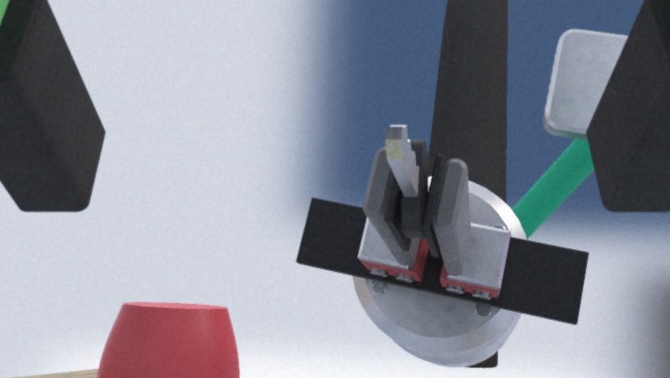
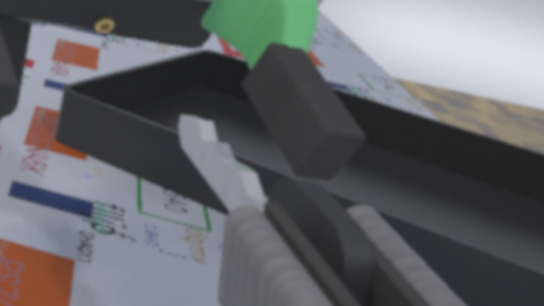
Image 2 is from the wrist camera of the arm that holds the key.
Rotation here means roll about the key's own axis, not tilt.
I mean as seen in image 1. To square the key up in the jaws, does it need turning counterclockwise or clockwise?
Clockwise
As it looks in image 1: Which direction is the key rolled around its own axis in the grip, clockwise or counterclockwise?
Counterclockwise
